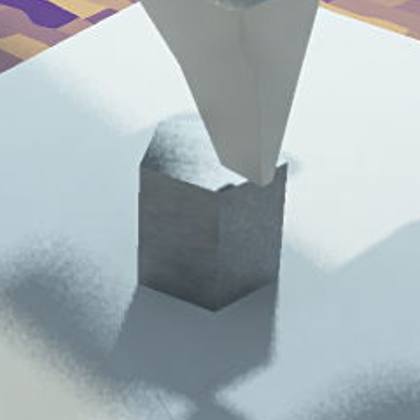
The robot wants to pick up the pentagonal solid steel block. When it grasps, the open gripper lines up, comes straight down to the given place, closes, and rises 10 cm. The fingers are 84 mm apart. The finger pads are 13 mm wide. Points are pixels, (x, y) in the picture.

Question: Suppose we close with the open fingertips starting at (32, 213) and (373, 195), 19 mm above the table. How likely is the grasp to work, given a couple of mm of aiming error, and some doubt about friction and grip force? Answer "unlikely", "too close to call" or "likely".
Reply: likely
